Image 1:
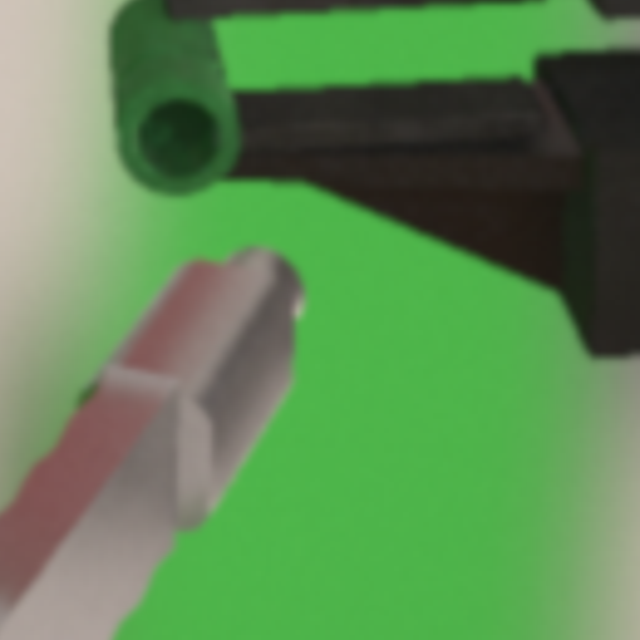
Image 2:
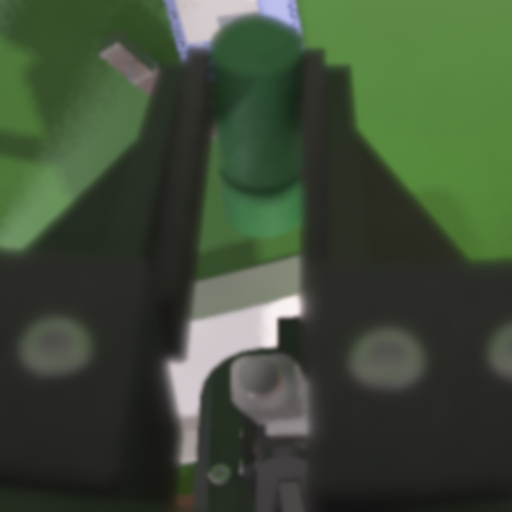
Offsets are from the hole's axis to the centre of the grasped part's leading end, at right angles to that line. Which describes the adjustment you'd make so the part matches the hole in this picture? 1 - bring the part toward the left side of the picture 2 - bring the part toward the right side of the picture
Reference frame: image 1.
1
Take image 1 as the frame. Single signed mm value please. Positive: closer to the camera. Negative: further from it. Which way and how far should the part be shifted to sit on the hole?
-1
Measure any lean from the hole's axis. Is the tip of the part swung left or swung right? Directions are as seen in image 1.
It's swung right.
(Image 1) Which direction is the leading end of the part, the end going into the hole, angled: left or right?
right
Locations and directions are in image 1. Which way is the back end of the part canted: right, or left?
It's canted left.
